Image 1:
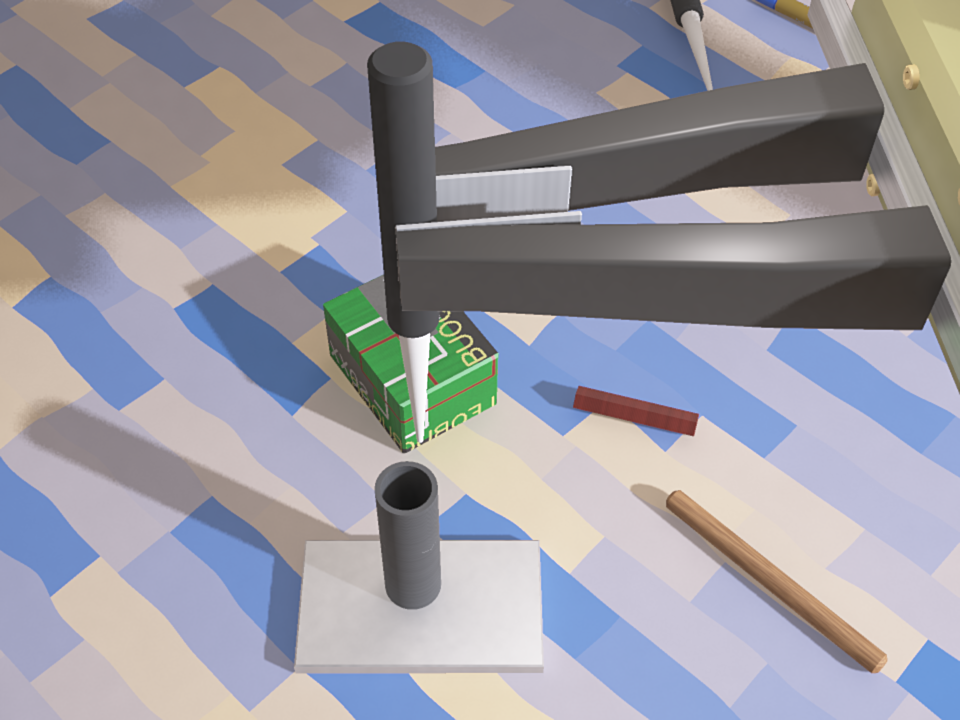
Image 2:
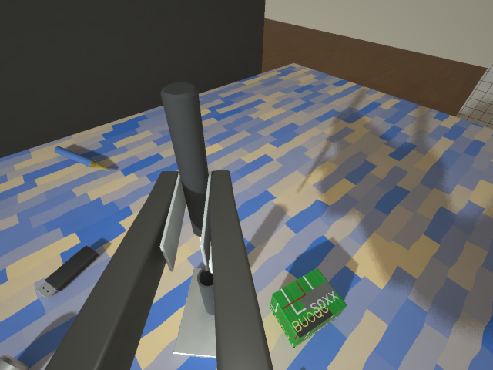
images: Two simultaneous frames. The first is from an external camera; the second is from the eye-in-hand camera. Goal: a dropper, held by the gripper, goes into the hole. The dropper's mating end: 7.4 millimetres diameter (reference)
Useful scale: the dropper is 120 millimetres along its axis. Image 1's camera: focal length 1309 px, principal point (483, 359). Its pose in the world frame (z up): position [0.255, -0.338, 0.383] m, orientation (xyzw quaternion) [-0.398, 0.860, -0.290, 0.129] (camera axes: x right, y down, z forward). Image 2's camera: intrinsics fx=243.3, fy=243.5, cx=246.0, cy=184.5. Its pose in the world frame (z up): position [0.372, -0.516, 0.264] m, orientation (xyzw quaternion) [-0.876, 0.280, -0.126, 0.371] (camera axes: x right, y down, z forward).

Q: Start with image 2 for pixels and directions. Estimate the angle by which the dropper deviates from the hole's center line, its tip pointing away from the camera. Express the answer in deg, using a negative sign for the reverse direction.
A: 0.0
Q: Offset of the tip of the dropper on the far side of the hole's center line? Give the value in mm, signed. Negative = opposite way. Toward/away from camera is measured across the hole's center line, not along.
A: -5.2
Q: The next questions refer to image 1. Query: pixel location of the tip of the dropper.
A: (419, 440)
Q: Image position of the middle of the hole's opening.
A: (406, 487)
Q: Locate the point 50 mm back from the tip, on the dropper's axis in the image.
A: (413, 312)
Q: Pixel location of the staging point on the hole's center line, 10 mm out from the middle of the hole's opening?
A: (404, 466)
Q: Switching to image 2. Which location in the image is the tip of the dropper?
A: (212, 272)
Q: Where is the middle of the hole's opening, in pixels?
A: (208, 276)
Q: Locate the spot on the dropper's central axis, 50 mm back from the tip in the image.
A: (203, 225)
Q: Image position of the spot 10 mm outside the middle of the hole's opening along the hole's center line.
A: (207, 269)
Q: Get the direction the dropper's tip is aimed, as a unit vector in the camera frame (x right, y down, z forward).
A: [-0.01, 0.72, 0.69]
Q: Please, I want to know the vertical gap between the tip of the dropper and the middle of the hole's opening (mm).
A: 15.3 mm
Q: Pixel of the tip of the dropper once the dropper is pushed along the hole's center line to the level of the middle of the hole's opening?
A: (213, 282)
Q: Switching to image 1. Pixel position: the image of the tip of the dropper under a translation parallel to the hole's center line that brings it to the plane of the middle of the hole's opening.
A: (421, 473)
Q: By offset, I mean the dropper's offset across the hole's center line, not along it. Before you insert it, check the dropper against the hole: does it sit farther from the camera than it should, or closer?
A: Farther
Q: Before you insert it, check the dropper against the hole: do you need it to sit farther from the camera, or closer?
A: Closer
